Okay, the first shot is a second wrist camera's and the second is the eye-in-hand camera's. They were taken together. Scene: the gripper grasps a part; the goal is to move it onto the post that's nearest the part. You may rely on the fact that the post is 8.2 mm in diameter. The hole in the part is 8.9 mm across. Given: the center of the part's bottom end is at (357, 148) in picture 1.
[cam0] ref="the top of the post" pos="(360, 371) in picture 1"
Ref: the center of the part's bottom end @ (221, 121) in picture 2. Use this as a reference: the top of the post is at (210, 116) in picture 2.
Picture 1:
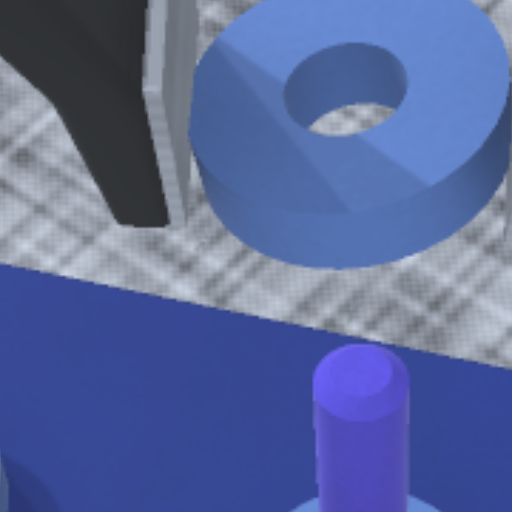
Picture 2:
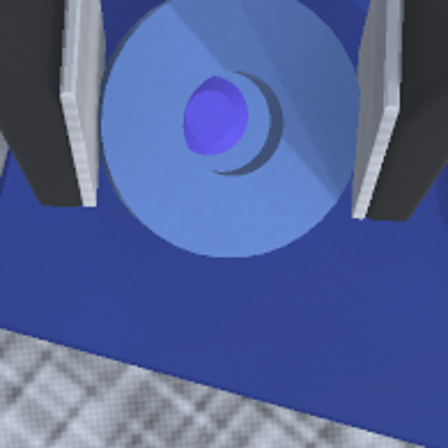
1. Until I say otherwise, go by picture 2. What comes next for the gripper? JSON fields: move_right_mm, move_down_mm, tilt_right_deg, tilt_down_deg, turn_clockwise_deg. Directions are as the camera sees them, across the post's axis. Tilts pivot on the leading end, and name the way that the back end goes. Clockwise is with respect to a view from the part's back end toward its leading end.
{"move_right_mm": 0.0, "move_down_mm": 0.0, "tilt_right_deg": -7, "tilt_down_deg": -1, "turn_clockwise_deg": 0}
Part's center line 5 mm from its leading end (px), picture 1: (347, 99)
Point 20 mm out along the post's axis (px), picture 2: (218, 120)
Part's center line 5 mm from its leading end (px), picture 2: (231, 123)
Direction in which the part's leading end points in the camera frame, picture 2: [-0.13, -0.28, 0.95]
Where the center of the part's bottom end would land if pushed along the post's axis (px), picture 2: (210, 115)
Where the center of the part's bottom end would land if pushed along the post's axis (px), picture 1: (360, 371)
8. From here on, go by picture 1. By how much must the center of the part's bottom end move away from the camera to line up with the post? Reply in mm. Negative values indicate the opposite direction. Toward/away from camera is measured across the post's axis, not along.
0
